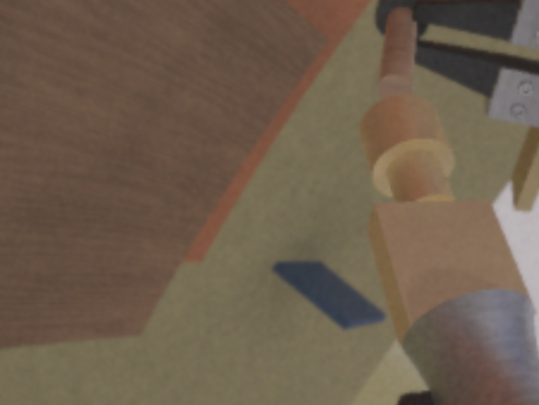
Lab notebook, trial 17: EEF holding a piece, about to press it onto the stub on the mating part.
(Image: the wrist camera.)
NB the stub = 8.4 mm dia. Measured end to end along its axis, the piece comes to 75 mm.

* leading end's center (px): (397, 123)
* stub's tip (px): (394, 89)
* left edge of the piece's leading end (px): (358, 128)
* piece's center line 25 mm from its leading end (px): (426, 208)
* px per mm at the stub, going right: 4.3
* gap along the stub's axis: 16.0 mm
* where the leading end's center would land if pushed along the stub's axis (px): (401, 85)
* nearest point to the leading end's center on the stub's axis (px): (390, 127)
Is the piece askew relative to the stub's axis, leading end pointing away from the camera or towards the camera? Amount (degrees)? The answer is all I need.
7° towards
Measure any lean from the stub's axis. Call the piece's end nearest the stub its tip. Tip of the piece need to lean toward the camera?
No
